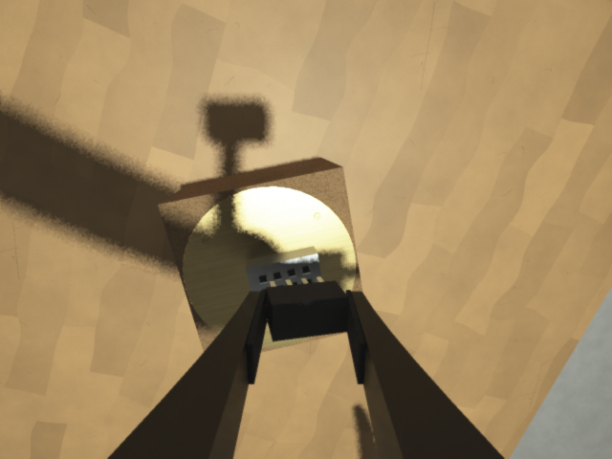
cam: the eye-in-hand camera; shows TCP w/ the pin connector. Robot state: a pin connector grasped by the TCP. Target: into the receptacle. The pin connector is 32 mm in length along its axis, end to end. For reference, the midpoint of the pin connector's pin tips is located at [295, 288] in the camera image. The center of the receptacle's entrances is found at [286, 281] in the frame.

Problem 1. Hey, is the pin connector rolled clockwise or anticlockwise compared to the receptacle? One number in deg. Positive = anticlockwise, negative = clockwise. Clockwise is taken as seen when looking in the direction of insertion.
-11

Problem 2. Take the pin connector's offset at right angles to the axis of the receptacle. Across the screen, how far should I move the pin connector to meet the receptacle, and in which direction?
4.3 mm to the left

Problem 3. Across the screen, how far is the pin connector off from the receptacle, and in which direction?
4.3 mm to the right

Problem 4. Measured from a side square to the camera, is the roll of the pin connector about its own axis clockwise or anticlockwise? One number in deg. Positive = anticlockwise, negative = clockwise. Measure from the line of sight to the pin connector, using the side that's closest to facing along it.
-24

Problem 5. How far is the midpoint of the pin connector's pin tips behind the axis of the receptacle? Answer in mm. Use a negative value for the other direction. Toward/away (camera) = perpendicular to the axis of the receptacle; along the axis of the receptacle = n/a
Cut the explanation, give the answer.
-2.4

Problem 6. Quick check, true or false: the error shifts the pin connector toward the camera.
True

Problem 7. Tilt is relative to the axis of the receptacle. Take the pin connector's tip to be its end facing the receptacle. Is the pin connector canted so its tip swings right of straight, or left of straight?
Left

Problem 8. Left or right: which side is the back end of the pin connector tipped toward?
Right
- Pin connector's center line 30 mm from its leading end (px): [309, 316]
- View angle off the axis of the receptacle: 23°
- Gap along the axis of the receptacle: 16.7 mm
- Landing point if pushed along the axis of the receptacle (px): [293, 276]
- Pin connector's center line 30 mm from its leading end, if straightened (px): [301, 318]
